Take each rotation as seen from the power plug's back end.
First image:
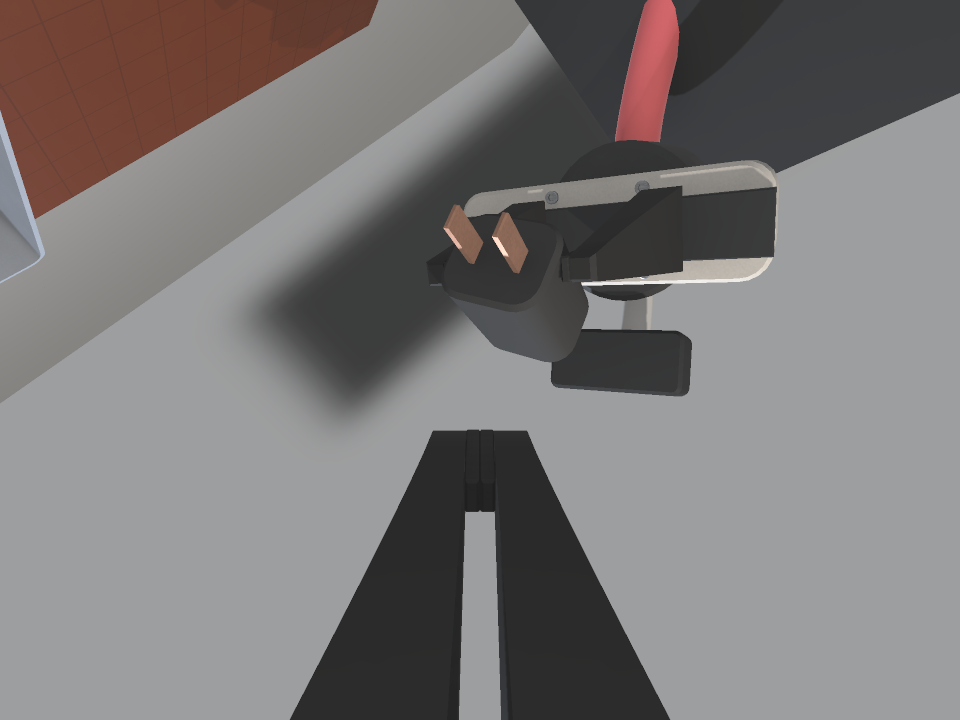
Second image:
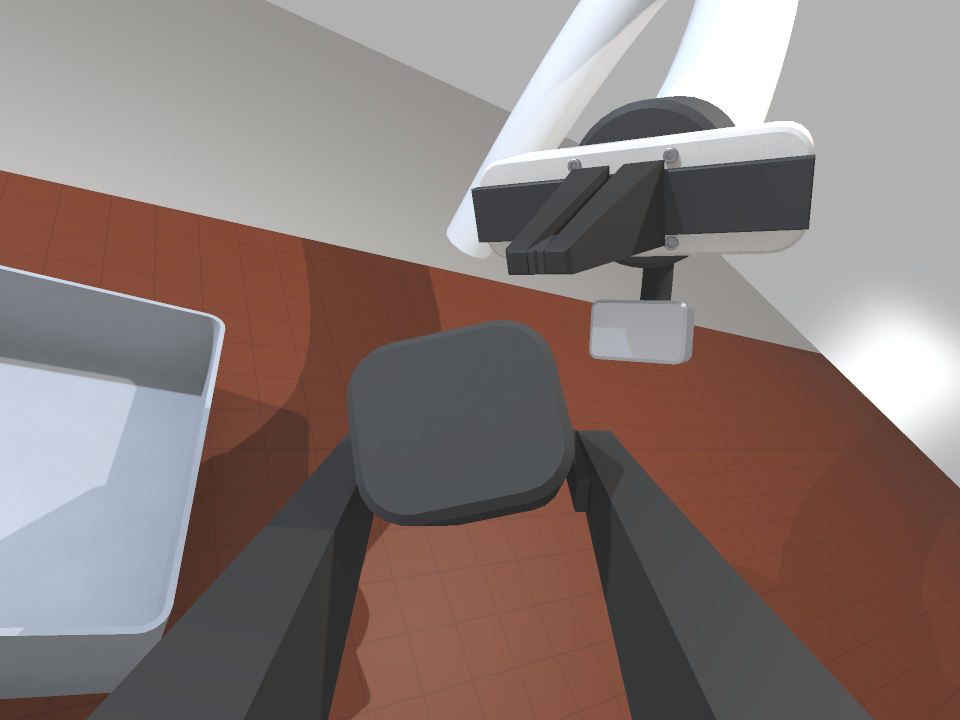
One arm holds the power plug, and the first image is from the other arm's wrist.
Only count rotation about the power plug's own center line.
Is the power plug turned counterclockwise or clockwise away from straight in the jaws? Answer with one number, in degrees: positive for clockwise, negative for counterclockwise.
-11

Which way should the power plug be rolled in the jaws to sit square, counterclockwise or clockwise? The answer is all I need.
clockwise

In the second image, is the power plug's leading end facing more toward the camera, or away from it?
away
